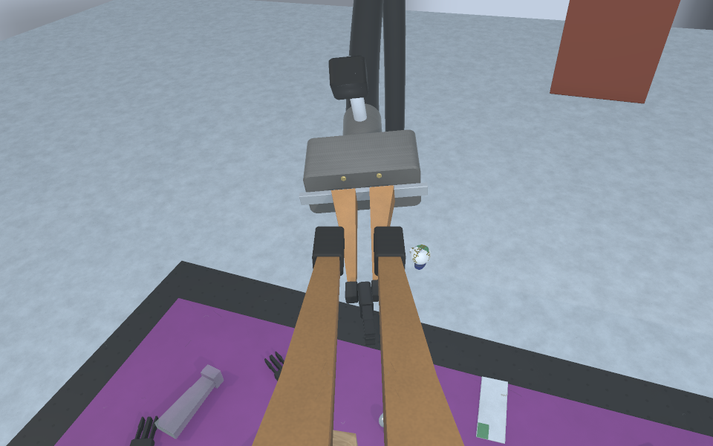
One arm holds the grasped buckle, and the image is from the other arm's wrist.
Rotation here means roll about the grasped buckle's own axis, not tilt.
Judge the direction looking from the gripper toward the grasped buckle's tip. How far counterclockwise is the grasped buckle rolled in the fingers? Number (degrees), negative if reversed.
+5
